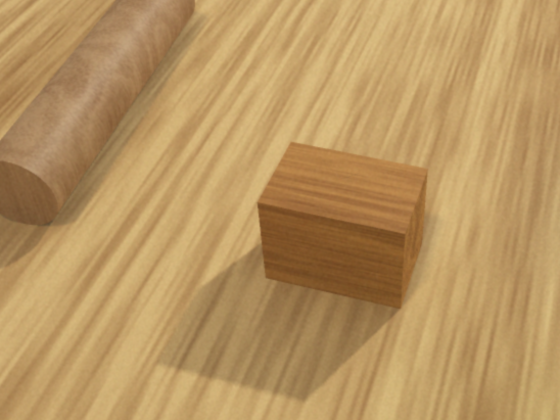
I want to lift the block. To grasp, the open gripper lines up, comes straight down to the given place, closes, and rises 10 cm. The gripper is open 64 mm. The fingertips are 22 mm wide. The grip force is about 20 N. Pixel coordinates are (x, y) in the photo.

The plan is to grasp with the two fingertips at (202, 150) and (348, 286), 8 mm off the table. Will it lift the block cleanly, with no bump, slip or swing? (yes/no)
no
